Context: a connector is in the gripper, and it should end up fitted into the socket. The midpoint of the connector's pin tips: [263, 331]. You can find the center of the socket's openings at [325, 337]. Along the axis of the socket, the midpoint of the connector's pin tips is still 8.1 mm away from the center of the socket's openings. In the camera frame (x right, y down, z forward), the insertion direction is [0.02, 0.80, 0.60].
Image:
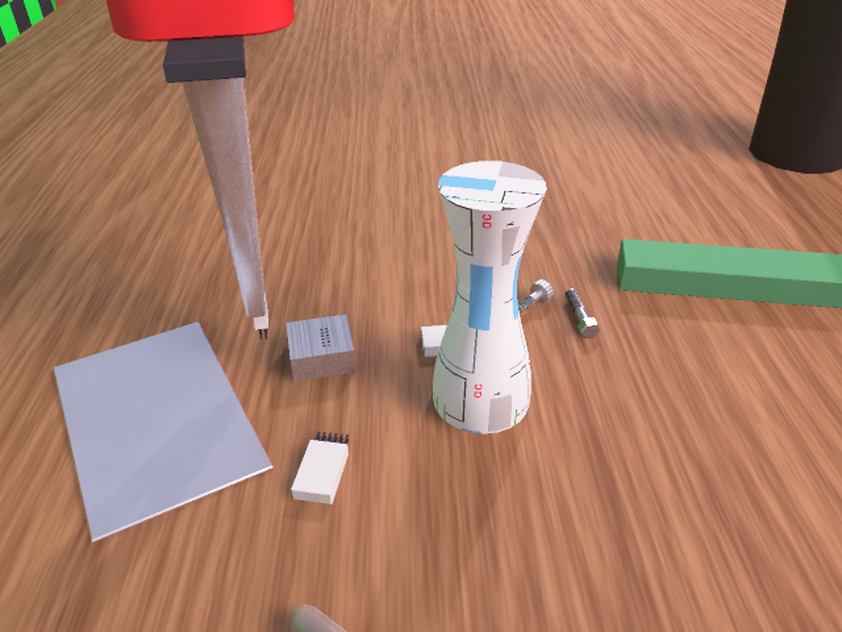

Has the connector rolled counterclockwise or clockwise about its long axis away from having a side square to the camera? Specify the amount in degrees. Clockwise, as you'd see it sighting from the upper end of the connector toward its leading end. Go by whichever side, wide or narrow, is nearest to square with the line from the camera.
Clockwise, 4 degrees
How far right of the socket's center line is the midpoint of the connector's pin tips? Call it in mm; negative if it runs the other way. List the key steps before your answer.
Leading end at [263, 331], socket at [325, 337]
Gap along the axis ≈ 8.1 mm
Pushed straight in, it lands at [266, 344]
Its miss has a component of 59.7 px left
Scale that way ≈ 2.1 px/mm
Offset = 59.7 / 2.1 = 28.4 mm
Answer: -28.4
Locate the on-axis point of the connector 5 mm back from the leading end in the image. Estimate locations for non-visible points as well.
[262, 322]
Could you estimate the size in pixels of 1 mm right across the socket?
2.1
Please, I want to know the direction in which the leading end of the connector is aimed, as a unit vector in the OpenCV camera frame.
[0.03, 0.85, 0.53]
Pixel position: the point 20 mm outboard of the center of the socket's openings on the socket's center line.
[321, 303]
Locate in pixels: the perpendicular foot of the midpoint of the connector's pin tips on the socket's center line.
[323, 323]
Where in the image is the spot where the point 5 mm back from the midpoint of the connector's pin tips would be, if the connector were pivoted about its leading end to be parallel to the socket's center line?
[262, 323]
